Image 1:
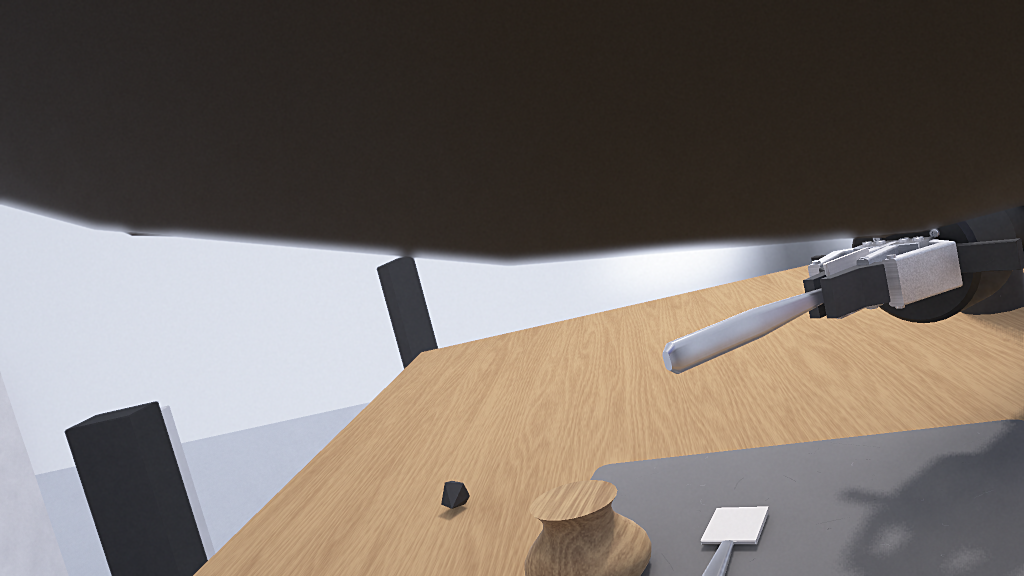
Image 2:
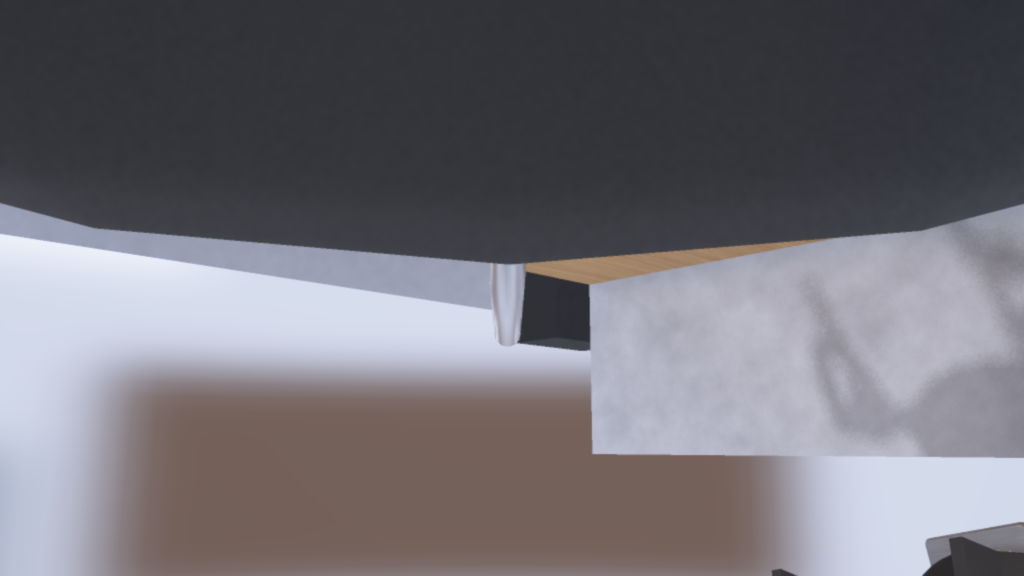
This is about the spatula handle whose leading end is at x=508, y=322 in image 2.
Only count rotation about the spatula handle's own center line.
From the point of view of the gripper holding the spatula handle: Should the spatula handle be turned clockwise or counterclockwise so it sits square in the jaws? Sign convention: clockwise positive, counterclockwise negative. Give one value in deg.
-5
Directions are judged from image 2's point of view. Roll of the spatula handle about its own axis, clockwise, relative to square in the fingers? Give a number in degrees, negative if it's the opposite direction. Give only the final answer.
+5
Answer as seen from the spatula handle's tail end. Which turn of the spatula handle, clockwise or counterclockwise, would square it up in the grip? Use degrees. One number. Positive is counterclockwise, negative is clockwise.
+5
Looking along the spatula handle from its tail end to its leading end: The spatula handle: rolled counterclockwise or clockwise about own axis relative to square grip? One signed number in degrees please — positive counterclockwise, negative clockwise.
-5
